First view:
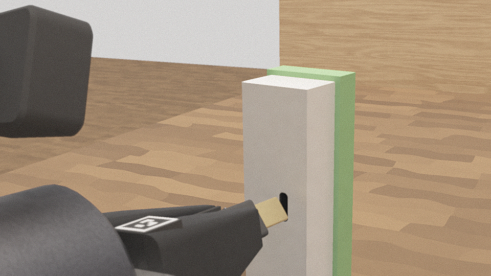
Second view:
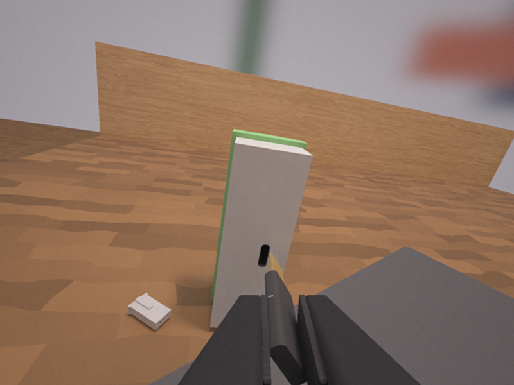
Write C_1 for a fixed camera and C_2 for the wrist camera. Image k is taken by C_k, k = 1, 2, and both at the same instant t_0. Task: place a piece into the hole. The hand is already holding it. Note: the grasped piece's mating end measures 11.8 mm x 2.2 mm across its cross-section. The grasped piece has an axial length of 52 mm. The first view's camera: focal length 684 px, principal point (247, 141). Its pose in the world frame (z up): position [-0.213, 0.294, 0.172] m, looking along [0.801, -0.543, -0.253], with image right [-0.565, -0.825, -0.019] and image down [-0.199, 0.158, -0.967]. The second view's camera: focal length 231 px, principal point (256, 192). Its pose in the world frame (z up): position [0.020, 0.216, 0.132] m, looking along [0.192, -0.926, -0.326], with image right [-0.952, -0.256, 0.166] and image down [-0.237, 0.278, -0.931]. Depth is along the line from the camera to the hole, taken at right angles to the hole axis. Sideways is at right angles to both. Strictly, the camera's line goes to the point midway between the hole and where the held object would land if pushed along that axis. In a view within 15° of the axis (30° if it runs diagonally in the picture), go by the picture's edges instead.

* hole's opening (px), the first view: (283, 207)
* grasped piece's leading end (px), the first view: (281, 208)
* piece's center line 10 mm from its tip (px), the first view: (267, 213)
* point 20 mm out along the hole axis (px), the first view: (258, 219)
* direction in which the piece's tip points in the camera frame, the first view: [0.65, -0.18, 0.74]
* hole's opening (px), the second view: (263, 256)
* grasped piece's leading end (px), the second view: (275, 262)
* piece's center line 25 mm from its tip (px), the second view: (279, 298)
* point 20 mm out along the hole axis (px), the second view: (266, 281)
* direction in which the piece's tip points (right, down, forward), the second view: [0.00, -0.31, 0.95]
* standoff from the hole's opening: 8.8 mm
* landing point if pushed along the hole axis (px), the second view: (273, 252)
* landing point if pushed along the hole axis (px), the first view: (291, 203)
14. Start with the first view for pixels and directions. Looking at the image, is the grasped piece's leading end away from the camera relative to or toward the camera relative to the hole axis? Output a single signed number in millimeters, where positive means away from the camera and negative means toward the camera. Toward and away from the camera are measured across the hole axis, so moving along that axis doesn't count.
-5.7
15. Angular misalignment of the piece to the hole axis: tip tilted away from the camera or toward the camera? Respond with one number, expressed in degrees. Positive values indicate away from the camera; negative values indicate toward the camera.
-1
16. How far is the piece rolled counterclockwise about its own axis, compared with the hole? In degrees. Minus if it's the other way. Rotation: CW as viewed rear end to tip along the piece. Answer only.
38
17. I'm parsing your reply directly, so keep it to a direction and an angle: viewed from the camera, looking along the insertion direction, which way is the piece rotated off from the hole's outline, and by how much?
counterclockwise 38°
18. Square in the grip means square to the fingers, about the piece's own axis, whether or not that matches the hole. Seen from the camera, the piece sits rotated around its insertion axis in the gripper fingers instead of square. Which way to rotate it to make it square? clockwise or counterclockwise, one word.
clockwise
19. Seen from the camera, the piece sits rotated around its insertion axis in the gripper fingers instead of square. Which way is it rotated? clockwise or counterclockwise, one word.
counterclockwise
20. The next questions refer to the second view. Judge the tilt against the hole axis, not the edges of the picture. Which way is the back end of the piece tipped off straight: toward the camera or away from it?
The back end is tipped toward the camera.
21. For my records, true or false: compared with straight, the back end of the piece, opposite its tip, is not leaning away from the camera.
True
